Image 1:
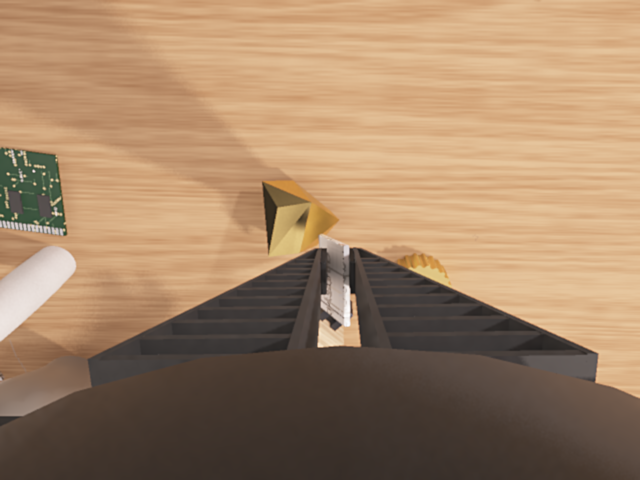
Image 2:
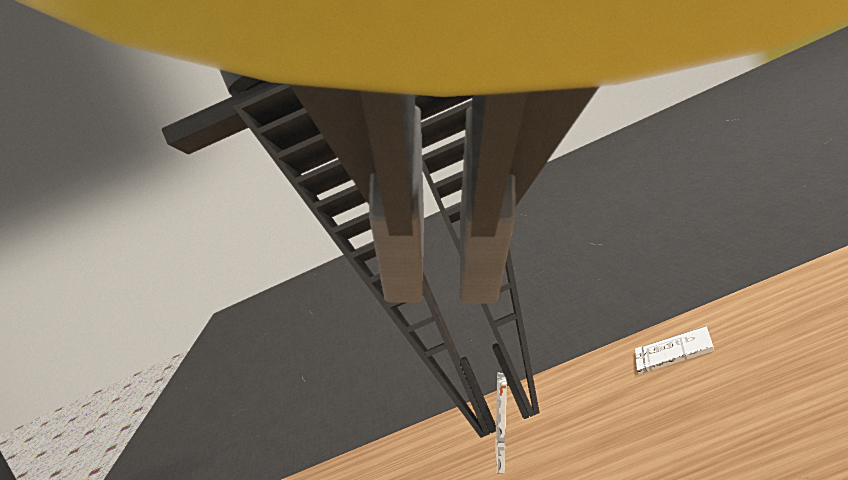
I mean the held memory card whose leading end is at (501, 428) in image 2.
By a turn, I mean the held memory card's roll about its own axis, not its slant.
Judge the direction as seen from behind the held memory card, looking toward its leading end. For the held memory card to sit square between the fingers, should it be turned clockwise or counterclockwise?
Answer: Clockwise
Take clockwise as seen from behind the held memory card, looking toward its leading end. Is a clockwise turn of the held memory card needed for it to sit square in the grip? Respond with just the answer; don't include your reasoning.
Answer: Yes
